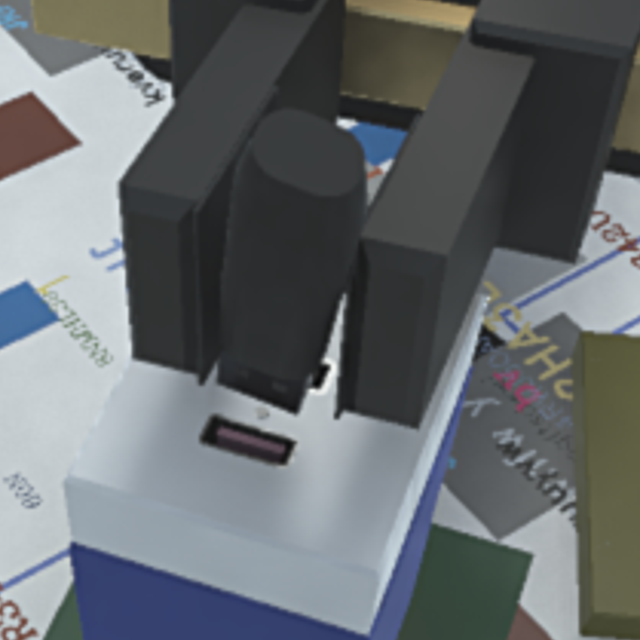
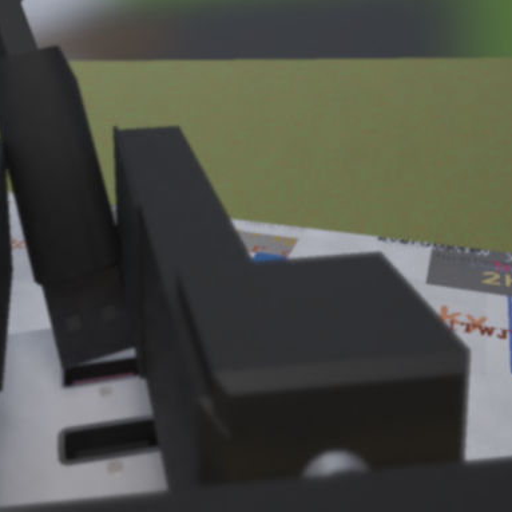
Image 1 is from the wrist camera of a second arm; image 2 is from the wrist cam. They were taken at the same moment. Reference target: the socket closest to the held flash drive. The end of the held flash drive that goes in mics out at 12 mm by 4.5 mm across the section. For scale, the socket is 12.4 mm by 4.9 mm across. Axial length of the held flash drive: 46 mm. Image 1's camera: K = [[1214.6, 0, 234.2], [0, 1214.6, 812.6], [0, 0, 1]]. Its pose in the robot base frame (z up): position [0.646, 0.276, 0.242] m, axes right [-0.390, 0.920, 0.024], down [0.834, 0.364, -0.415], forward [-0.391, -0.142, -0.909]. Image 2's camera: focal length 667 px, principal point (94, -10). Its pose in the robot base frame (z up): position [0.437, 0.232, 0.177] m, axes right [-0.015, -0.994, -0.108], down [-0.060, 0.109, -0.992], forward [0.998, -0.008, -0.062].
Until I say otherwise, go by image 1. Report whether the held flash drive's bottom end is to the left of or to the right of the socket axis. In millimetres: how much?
Right, 1 mm
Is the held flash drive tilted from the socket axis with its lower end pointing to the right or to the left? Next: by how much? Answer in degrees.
Left, 4 degrees
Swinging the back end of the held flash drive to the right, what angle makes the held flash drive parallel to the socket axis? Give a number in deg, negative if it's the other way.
-4
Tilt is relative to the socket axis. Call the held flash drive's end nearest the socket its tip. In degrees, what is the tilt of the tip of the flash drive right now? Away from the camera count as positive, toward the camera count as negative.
+16°
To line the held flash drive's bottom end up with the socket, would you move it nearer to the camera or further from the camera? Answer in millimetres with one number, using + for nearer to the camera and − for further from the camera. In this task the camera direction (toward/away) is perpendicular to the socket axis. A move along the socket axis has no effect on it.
4
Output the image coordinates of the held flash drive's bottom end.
(262, 386)
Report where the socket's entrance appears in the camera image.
(249, 441)
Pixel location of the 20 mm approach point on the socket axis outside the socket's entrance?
(254, 327)
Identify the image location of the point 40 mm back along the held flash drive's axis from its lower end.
(301, 192)
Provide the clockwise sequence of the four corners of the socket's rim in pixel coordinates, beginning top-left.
(213, 415), (297, 440), (285, 467), (200, 441)
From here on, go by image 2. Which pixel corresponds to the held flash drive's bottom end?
(100, 353)
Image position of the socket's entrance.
(102, 371)
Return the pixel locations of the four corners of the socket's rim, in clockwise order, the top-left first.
(63, 367), (139, 356), (144, 375), (63, 387)
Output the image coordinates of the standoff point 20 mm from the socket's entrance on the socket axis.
(89, 247)
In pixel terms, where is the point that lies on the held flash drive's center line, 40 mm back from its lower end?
(34, 91)
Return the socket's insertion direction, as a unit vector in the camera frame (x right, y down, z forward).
[0.11, 0.99, 0.06]
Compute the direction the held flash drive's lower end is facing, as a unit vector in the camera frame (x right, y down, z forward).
[0.26, 0.95, -0.17]
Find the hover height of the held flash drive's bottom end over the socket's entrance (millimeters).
6 mm
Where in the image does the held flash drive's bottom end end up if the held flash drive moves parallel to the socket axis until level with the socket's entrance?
(105, 390)
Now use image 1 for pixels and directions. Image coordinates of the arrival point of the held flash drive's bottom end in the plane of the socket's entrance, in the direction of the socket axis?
(260, 417)
